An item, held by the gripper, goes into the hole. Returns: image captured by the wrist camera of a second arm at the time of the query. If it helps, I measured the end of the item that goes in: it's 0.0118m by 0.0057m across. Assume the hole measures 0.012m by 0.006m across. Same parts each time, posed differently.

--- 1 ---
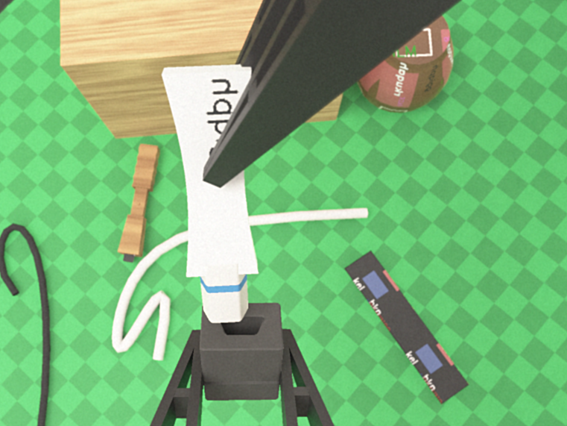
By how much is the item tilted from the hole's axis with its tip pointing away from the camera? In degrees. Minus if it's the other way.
-14
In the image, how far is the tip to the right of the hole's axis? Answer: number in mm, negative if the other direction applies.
-4.0
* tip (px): x=226, y=315
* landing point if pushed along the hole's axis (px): x=226, y=324
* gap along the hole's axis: 4.1 mm

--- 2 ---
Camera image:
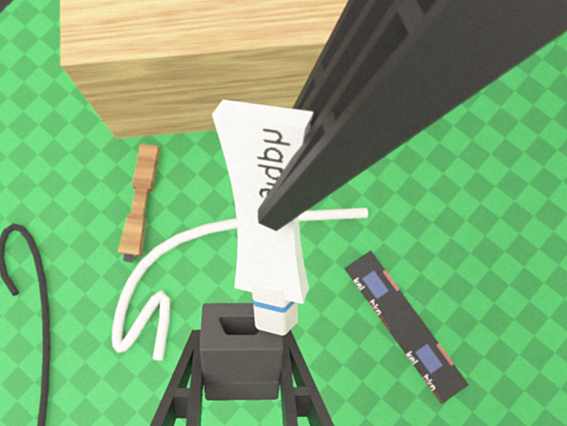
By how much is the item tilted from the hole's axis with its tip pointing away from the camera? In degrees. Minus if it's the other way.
0
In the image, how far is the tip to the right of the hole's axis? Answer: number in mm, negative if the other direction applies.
8.4
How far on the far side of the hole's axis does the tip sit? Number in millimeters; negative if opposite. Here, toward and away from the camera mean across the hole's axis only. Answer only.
-0.9
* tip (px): x=273, y=324
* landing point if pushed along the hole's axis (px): x=273, y=328
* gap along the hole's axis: 2.0 mm

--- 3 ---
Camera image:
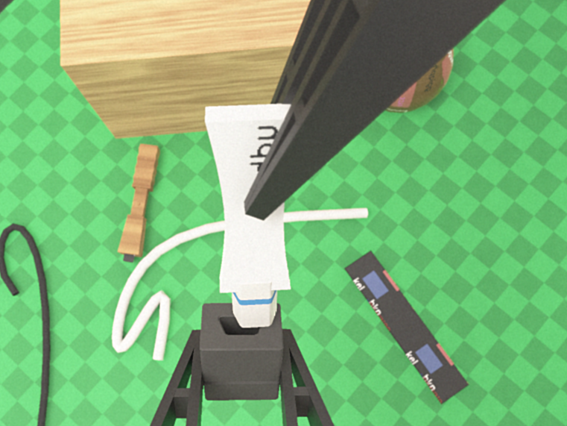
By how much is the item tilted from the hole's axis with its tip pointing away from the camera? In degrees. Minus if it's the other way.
0
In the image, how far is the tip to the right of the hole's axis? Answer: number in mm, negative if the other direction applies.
3.7
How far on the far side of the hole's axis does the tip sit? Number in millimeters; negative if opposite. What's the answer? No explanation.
1.8
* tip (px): x=255, y=318
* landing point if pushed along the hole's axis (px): x=255, y=319
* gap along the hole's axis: 0.3 mm

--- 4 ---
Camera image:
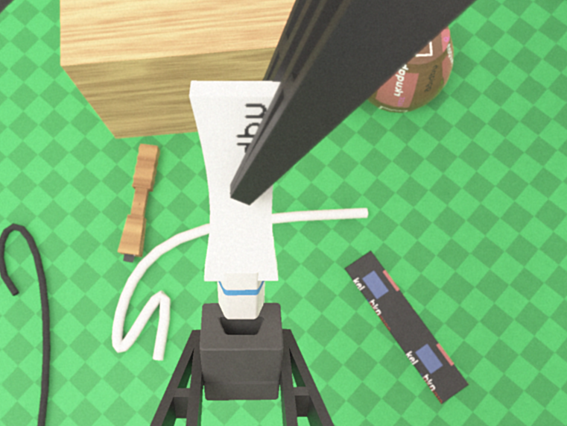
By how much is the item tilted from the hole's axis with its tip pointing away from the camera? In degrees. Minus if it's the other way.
0
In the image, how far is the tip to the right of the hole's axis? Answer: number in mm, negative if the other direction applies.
0.0
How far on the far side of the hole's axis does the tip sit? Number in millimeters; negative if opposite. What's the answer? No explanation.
0.0
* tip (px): x=241, y=310
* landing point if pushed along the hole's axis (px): x=241, y=324
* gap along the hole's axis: 6.2 mm

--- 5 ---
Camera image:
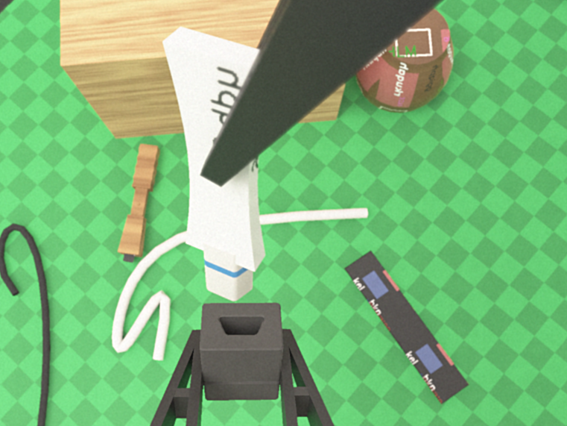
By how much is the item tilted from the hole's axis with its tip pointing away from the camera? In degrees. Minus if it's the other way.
5
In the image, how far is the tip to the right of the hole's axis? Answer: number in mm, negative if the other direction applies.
-3.7
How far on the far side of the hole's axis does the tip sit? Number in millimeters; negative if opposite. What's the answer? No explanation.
-0.7
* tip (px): x=226, y=287
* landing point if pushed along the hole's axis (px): x=227, y=327
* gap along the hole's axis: 16.2 mm

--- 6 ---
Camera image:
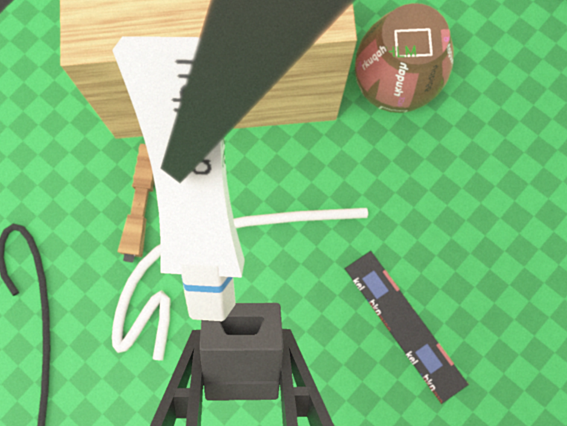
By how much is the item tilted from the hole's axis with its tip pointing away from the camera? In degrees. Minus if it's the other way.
-3
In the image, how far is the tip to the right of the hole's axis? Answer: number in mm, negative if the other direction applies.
-7.8
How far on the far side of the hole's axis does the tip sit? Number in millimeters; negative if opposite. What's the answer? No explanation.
-7.7
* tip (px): x=209, y=311
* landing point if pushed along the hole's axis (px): x=212, y=350
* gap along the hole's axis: 16.4 mm

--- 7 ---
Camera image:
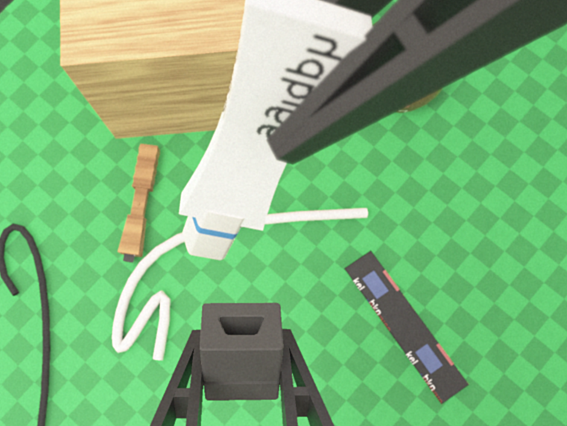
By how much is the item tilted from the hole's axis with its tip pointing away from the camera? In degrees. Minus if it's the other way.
15
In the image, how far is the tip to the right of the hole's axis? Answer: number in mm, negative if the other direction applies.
-7.7
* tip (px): x=206, y=247
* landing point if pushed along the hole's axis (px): x=212, y=325
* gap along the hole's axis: 29.3 mm

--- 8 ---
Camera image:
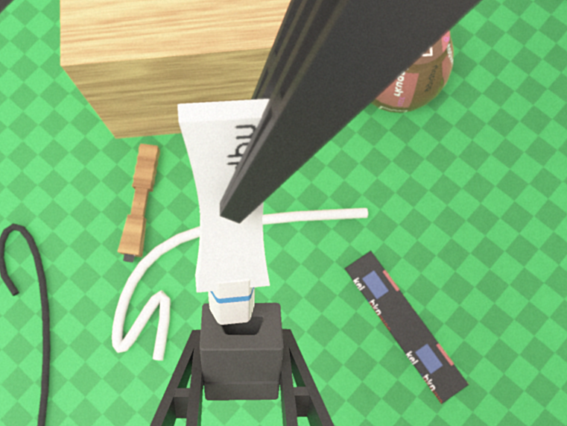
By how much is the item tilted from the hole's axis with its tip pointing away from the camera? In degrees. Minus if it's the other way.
4
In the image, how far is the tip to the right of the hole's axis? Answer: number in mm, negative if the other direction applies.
-2.2
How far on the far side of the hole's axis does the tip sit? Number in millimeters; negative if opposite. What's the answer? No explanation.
0.1
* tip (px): x=233, y=314
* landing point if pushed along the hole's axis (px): x=233, y=324
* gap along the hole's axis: 4.4 mm
